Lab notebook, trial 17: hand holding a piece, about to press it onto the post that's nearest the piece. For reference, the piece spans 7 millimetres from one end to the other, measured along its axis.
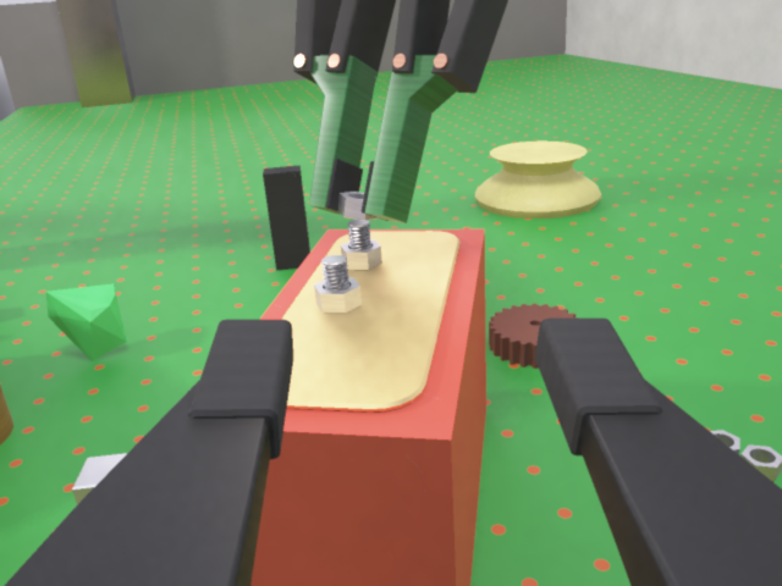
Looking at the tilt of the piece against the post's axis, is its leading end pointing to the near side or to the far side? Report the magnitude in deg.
4° to the near side
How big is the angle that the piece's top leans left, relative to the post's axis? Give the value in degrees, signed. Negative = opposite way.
-11
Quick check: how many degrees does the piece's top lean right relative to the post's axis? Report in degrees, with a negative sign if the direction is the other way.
+11
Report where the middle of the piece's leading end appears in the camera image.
(358, 215)
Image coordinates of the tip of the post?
(358, 222)
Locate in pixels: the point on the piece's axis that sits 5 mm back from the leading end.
(359, 201)
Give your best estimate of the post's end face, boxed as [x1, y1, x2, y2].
[347, 218, 369, 225]
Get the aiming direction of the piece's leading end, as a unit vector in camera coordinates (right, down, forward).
[-0.12, 0.94, 0.33]
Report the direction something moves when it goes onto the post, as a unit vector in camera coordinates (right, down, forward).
[0.06, 0.91, 0.41]
